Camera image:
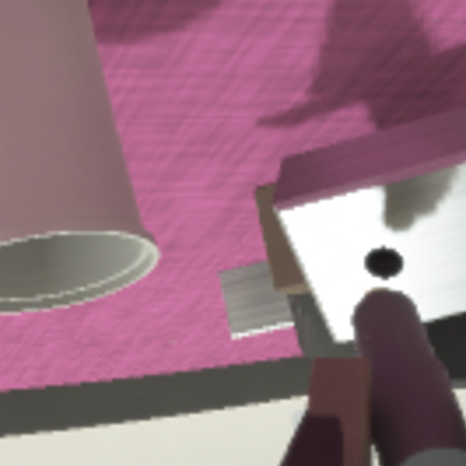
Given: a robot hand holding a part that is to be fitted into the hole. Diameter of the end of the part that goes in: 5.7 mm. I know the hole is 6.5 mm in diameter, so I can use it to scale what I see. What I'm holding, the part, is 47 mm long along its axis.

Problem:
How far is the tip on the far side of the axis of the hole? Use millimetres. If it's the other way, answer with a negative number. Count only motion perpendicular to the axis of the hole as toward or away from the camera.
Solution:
0
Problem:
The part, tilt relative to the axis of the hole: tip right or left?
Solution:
Left
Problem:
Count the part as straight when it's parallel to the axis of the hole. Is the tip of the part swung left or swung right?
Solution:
It's swung left.
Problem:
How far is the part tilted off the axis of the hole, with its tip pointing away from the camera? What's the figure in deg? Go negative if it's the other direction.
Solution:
10
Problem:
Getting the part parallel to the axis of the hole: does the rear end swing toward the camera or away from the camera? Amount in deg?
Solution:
Away, 10°
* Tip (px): (379, 301)
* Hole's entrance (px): (383, 263)
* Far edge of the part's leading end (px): (378, 318)
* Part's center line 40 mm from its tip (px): (425, 452)
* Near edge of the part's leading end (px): (379, 284)
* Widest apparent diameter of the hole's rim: 41 px
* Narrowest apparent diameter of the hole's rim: 34 px
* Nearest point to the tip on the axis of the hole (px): (381, 302)
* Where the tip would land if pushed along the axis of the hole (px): (381, 261)
